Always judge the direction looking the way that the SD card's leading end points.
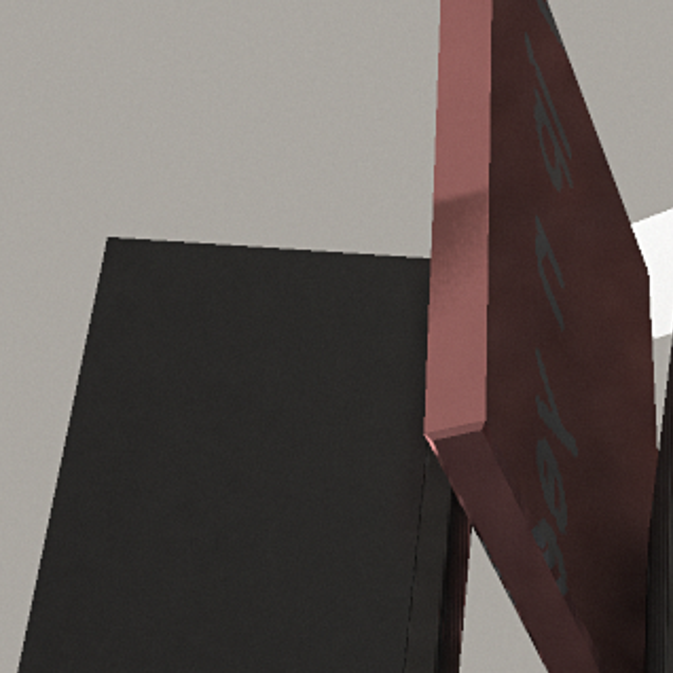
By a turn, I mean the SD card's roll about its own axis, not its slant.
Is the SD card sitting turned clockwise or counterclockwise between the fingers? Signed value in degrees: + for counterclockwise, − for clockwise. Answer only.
19
